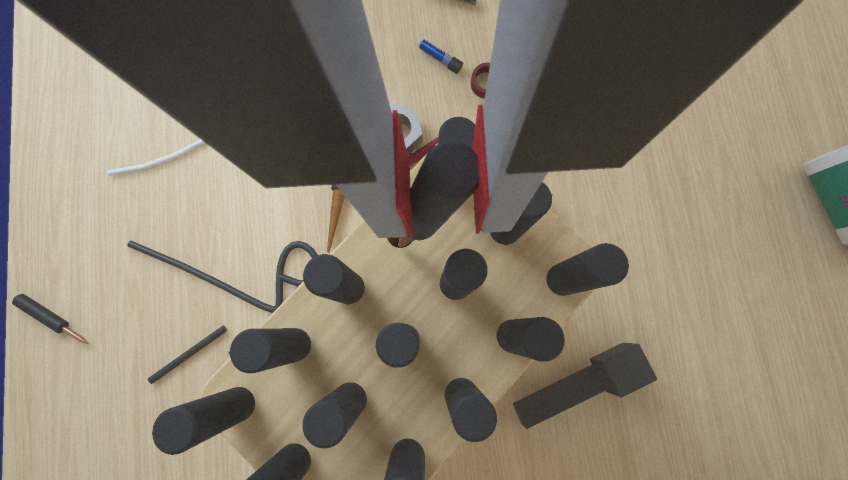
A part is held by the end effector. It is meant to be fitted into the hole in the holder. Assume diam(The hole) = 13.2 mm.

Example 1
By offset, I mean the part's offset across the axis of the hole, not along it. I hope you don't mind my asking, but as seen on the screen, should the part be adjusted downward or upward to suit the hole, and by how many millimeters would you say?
Upward, 5.7 mm
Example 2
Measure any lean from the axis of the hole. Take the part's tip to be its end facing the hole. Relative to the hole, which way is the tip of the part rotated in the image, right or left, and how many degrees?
Left, 9 degrees
